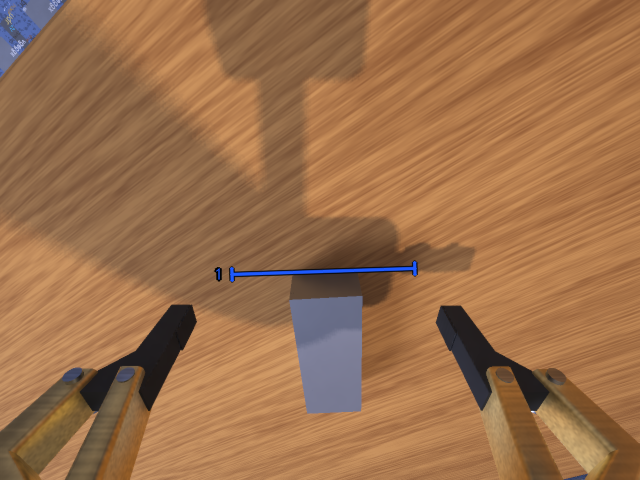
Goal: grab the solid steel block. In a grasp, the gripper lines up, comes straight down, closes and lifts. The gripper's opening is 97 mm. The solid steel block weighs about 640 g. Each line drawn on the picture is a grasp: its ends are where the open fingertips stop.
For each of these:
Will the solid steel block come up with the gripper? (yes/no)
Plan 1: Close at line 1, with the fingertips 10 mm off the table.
no
